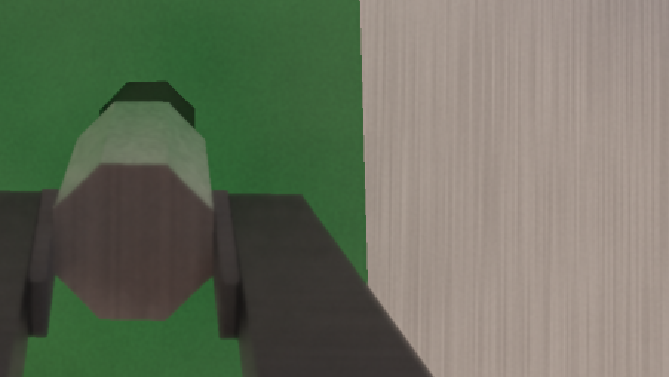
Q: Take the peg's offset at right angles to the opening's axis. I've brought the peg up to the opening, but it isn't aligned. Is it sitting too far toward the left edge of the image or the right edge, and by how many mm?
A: The right edge, 2 mm
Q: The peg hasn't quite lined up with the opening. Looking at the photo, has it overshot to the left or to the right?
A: It has overshot to the right.
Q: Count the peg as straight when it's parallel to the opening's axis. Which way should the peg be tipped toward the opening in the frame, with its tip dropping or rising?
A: dropping
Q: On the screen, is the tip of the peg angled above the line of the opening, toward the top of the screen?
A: Yes
